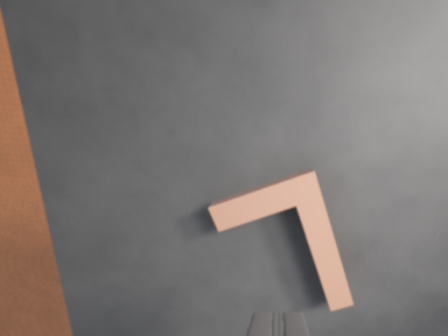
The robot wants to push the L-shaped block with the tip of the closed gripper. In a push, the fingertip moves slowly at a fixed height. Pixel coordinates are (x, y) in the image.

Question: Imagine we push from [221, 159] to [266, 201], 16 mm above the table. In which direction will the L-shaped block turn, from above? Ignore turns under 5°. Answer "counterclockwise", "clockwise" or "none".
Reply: none
